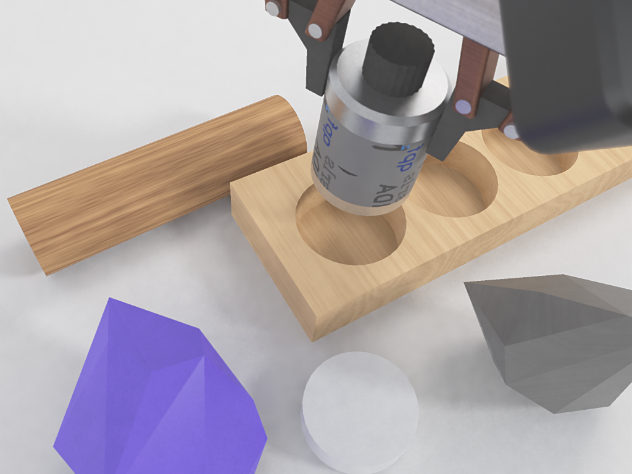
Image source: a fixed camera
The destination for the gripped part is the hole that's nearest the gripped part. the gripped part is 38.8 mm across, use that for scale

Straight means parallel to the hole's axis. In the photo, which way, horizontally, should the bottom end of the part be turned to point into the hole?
Right
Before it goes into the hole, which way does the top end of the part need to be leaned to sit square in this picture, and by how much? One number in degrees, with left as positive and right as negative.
3°
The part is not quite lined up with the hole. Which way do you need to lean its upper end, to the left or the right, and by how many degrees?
To the left, 3°
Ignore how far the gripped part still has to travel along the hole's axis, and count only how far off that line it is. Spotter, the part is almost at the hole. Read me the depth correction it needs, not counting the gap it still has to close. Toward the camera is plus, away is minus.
+8 mm
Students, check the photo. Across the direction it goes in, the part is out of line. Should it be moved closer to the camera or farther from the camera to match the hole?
Closer
